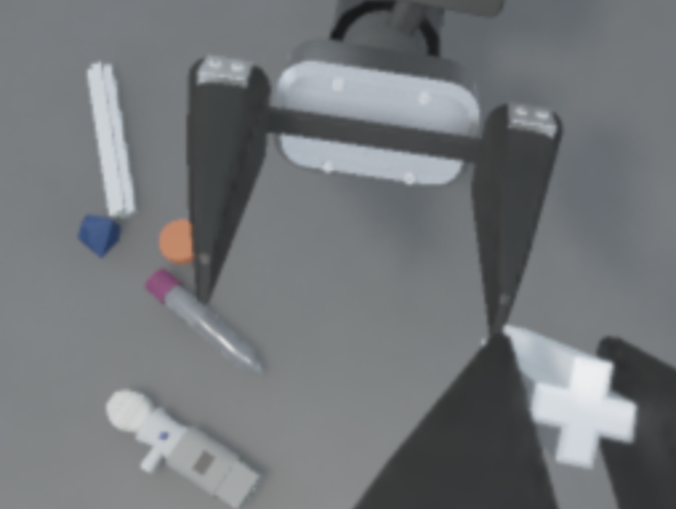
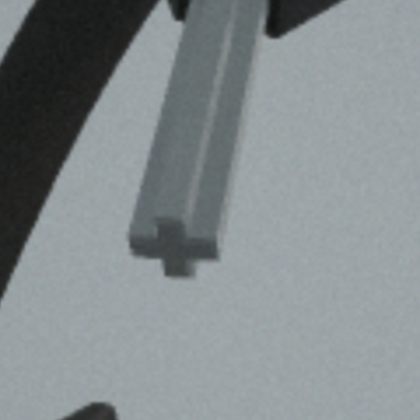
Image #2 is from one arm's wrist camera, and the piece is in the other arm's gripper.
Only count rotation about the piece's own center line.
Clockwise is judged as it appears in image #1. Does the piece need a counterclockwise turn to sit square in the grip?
yes
